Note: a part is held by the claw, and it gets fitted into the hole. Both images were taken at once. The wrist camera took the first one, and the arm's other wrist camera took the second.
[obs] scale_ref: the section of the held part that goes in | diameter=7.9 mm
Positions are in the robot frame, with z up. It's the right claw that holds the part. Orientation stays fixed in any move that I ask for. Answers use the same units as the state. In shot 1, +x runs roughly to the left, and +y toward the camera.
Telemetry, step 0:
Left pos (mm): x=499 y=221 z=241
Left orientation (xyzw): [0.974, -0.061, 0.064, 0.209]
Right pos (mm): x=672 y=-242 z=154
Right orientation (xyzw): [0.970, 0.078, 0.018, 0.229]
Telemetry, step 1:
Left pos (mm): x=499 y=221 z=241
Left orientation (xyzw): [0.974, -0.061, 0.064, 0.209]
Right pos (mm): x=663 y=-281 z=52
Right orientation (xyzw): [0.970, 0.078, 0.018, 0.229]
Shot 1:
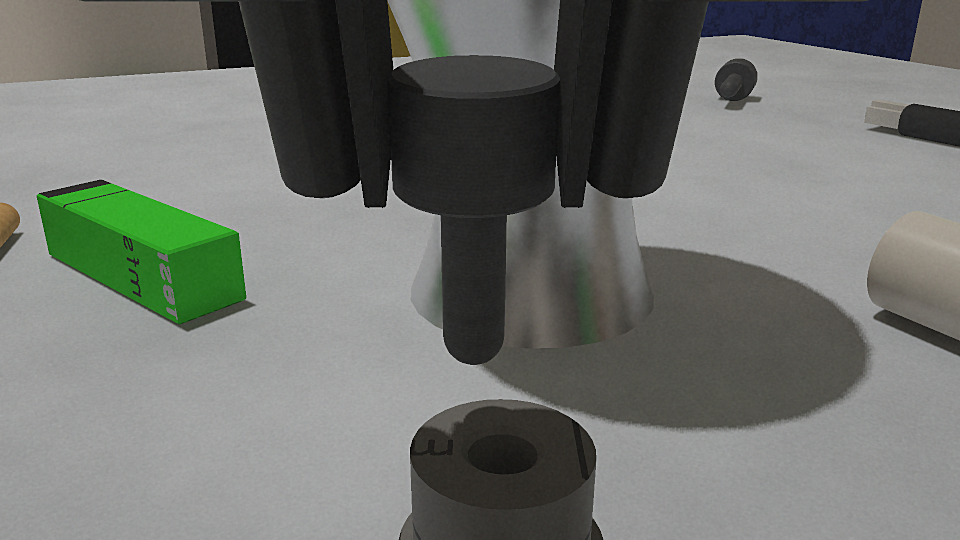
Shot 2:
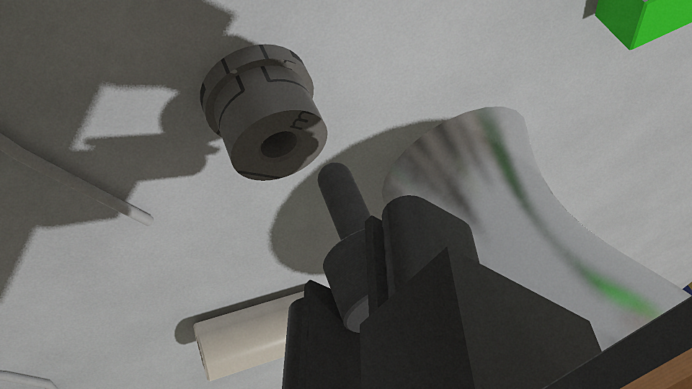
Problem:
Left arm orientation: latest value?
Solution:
[0.974, -0.061, 0.064, 0.209]
